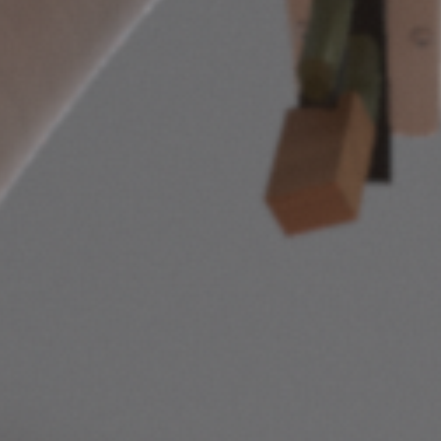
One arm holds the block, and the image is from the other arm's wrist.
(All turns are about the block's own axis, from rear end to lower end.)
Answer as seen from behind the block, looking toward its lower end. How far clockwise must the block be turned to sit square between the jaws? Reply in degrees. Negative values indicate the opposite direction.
-21.0
